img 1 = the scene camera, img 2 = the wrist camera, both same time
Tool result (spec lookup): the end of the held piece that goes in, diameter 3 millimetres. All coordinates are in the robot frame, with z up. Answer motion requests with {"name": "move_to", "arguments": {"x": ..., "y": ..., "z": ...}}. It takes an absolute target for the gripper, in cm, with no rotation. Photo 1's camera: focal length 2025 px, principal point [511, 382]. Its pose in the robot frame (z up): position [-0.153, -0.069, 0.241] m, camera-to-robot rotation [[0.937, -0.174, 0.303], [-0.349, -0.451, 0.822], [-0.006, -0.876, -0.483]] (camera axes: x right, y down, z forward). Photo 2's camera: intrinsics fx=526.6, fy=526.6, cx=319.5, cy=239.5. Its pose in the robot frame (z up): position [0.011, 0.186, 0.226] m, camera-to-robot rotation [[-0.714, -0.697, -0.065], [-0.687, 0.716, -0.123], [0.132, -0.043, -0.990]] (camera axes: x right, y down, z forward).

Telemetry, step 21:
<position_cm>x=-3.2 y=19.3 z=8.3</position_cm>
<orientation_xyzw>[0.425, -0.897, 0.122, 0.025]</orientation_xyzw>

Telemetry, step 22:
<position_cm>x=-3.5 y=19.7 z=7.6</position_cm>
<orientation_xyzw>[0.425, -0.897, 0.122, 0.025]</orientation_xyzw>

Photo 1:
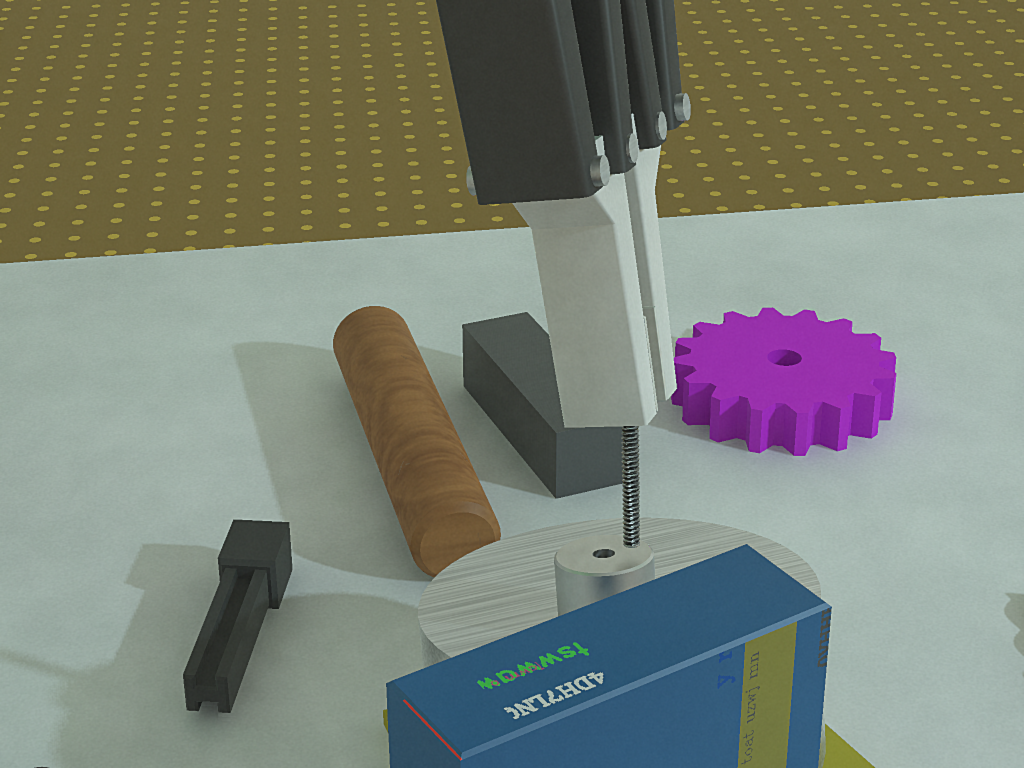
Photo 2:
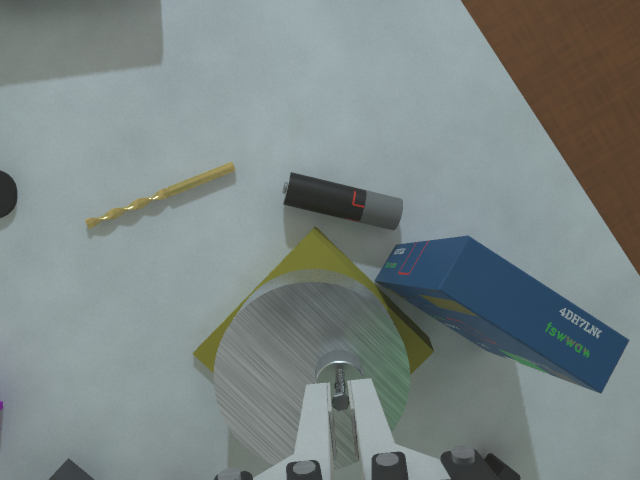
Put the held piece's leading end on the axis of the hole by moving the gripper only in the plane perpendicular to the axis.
{"name": "move_to", "arguments": {"x": -3.9, "y": 20.1, "z": 7.5}}
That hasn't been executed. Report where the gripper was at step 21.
x=-3.2 y=19.3 z=8.3
